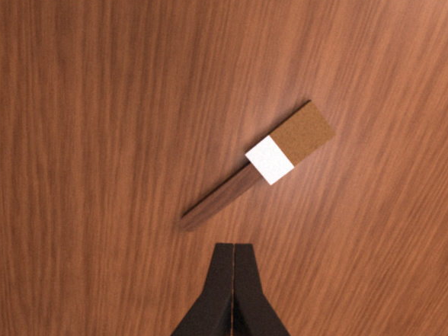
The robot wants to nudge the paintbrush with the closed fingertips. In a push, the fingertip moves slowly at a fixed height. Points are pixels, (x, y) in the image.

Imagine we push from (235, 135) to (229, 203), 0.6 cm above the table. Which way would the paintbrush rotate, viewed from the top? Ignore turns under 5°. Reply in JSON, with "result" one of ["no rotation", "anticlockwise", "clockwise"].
{"result": "anticlockwise"}
